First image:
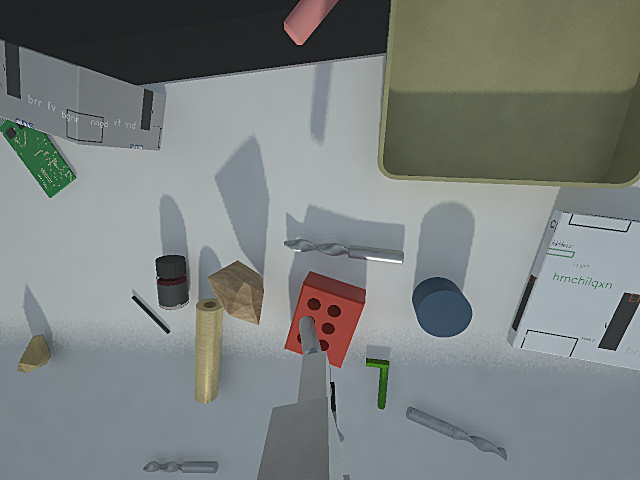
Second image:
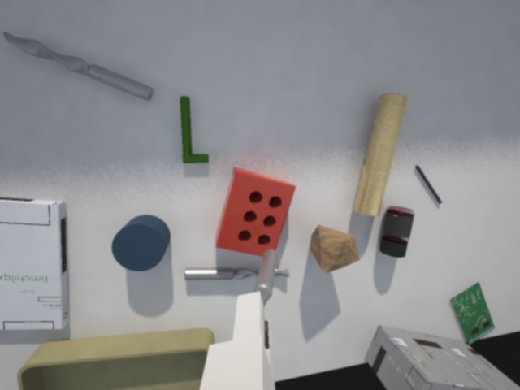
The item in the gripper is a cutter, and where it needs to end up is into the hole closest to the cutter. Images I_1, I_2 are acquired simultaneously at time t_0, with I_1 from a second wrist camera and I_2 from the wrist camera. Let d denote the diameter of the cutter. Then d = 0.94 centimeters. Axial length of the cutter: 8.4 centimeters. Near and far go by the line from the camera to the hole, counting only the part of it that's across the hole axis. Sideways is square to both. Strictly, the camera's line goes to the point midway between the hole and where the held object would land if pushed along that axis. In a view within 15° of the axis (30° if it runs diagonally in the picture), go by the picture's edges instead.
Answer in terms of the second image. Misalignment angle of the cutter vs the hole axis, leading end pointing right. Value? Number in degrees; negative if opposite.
18.5

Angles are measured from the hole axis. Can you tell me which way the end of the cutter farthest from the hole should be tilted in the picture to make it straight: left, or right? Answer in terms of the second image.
Right
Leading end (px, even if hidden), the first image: (306, 322)
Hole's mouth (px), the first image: (313, 304)
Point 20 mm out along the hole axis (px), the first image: (307, 319)
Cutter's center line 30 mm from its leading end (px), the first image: (311, 349)
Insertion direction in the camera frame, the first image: [0.15, -0.28, 0.95]
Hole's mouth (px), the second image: (264, 240)
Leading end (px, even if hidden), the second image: (270, 254)
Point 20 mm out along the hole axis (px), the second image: (269, 252)
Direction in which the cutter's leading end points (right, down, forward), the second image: [0.15, -0.30, 0.94]
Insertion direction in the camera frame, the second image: [-0.16, -0.21, 0.96]
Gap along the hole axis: 24.1 mm
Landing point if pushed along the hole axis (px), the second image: (264, 240)
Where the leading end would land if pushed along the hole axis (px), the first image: (313, 304)
